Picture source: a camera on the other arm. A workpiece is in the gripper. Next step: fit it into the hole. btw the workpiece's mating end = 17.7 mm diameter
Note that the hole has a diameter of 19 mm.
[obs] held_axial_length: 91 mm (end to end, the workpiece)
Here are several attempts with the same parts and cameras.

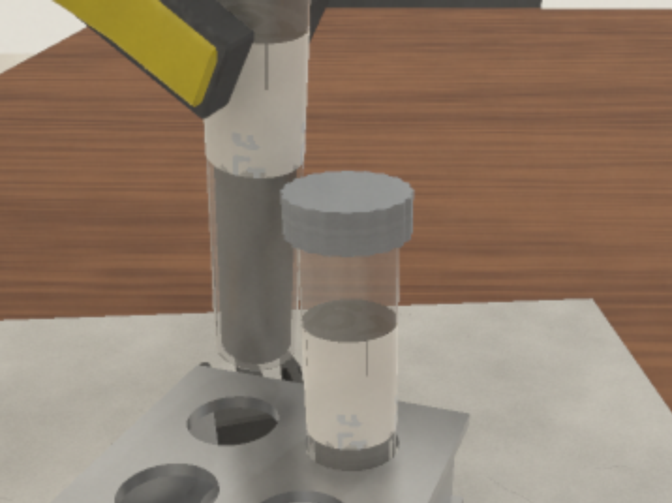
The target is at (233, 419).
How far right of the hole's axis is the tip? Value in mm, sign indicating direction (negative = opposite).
6.5

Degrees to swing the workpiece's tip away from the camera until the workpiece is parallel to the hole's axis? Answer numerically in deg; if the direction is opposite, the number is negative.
-12.2

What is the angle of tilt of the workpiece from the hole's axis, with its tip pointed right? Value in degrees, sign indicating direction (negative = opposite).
-3.6
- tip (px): (256, 346)

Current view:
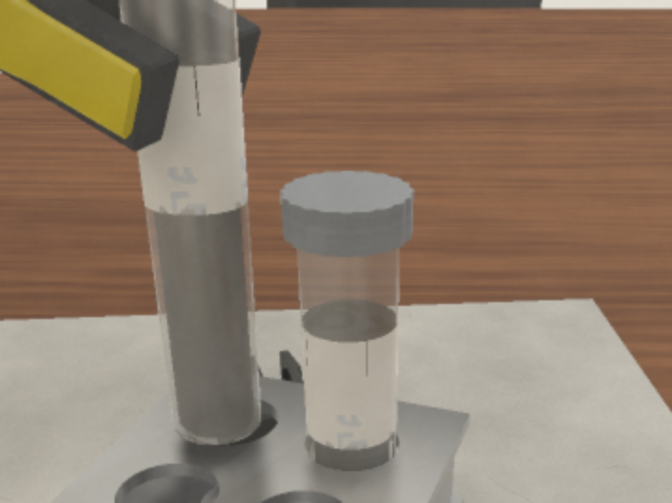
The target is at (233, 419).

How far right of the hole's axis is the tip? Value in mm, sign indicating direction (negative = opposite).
-3.2

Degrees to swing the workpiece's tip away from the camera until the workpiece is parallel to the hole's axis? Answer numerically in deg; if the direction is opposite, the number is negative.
2.5

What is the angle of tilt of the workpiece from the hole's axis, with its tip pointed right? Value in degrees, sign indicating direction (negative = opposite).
-1.6
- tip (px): (217, 424)

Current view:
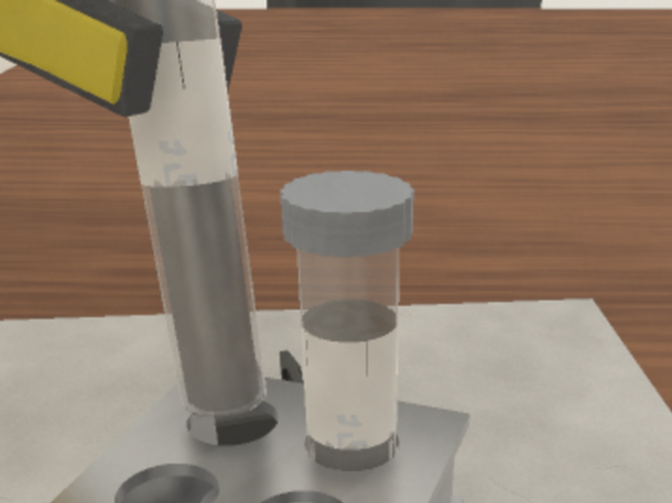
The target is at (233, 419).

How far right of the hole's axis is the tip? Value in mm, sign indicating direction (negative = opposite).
-1.2

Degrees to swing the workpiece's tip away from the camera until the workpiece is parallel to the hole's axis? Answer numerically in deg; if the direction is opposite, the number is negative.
8.1

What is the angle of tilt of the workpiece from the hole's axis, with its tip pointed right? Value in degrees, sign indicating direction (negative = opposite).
2.0
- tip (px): (224, 401)

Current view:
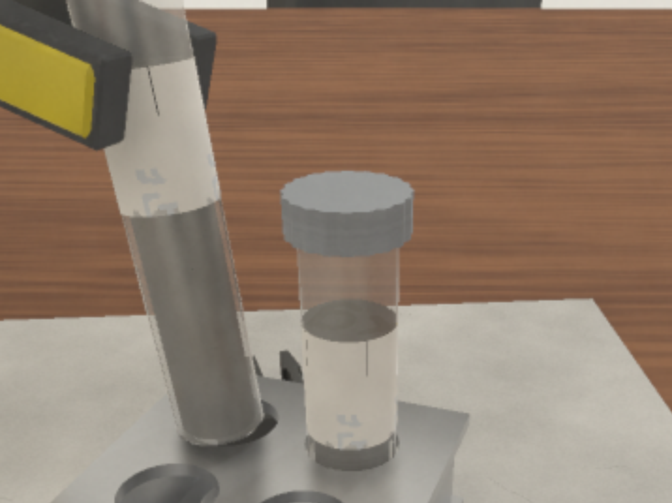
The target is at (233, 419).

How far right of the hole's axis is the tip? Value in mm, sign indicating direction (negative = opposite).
-2.5

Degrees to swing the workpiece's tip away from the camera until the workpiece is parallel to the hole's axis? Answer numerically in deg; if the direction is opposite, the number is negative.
5.7

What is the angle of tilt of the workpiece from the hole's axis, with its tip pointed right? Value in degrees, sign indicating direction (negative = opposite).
5.0
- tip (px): (221, 426)

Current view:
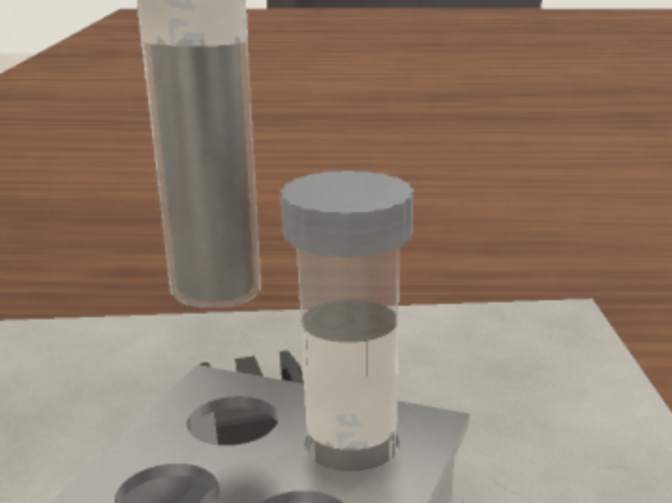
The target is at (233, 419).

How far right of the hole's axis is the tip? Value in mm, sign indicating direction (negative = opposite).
-0.4

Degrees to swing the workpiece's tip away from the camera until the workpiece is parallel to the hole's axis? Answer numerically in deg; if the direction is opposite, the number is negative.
2.8

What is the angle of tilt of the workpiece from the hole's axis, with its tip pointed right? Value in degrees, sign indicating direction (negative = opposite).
-1.7
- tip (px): (216, 292)

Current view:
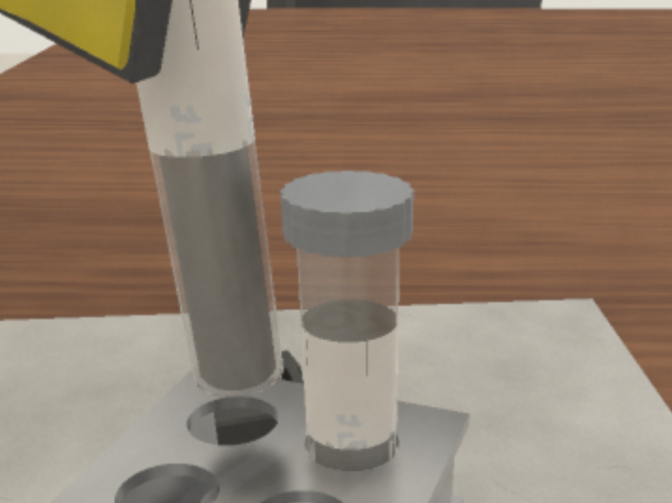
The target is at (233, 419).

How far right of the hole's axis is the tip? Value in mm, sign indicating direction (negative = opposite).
2.2

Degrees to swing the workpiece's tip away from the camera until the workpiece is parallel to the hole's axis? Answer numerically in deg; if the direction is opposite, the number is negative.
1.3

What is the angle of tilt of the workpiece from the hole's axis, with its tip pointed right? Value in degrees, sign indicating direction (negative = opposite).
2.6
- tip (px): (239, 377)
